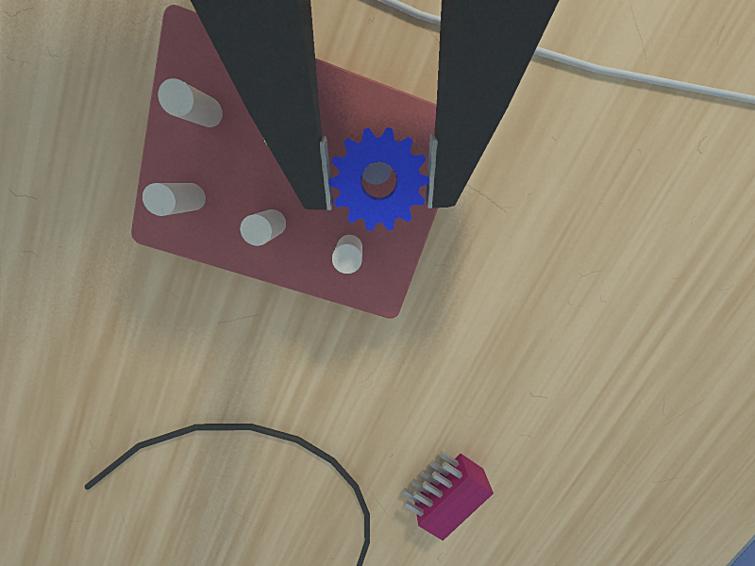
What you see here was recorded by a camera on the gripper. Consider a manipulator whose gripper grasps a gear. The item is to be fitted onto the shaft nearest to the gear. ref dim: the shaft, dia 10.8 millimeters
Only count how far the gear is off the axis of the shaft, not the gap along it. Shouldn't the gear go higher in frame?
Yes
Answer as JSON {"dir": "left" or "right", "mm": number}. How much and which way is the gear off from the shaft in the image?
{"dir": "right", "mm": 1.1}
